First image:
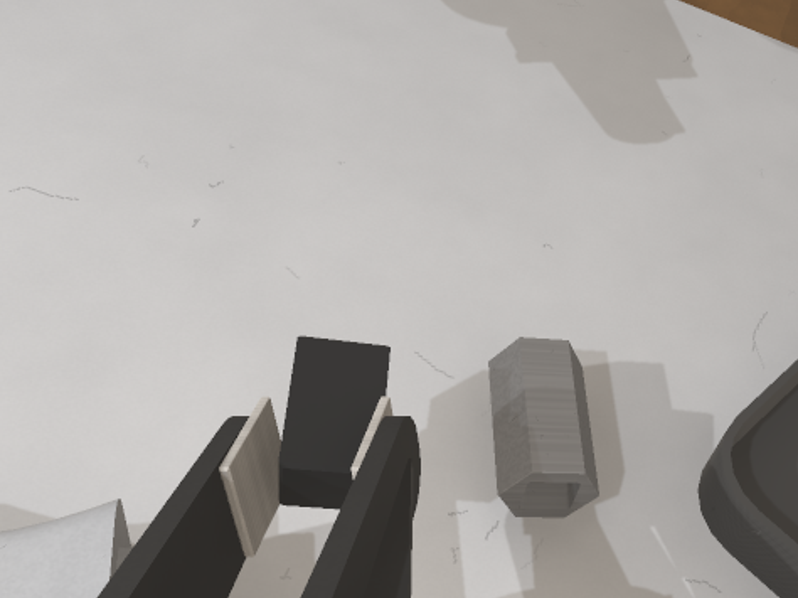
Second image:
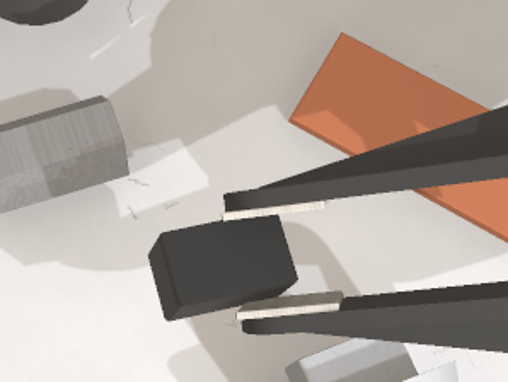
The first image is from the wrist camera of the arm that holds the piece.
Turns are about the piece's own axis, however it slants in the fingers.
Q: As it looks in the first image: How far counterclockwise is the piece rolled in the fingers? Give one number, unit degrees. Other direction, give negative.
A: -17
